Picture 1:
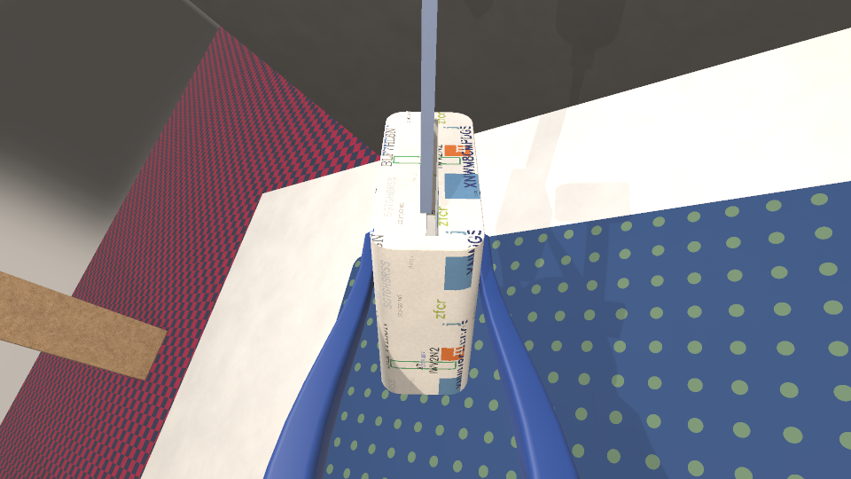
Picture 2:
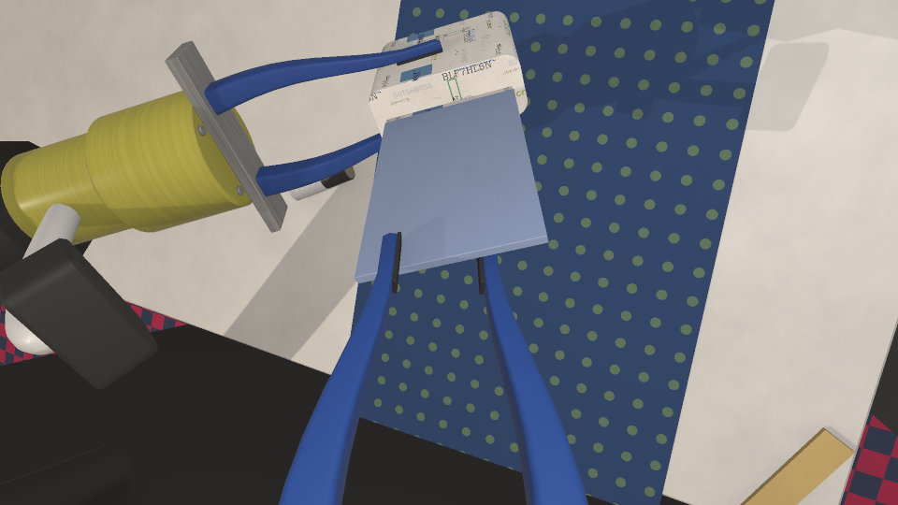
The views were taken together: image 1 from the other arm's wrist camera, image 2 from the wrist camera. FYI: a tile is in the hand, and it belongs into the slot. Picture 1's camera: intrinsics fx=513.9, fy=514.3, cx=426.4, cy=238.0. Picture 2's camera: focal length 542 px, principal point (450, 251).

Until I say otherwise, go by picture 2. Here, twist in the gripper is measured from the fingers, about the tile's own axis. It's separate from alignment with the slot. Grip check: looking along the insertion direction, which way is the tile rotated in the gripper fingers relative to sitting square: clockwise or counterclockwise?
Counterclockwise

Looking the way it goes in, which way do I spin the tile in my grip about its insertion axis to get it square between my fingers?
Clockwise

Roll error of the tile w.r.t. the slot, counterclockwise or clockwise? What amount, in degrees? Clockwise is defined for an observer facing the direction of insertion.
0°

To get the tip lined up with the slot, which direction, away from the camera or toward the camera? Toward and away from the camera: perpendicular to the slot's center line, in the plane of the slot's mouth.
away
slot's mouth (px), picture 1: (433, 168)
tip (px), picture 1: (427, 148)
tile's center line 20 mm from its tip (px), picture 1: (428, 79)
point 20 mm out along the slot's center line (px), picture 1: (434, 103)
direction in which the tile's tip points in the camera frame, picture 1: [-0.02, 0.75, 0.67]
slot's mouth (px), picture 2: (448, 106)
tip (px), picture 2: (448, 108)
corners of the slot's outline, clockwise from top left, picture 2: (386, 119), (512, 85), (513, 92), (388, 126)
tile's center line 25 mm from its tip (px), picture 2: (449, 136)
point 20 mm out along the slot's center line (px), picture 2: (448, 127)
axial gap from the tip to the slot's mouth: 6 mm
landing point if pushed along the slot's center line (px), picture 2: (448, 102)
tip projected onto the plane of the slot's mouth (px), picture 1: (426, 167)

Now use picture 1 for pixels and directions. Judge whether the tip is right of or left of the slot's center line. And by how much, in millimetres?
2 mm left

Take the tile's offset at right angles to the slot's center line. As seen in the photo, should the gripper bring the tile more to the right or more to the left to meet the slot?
It should bring it more to the right.
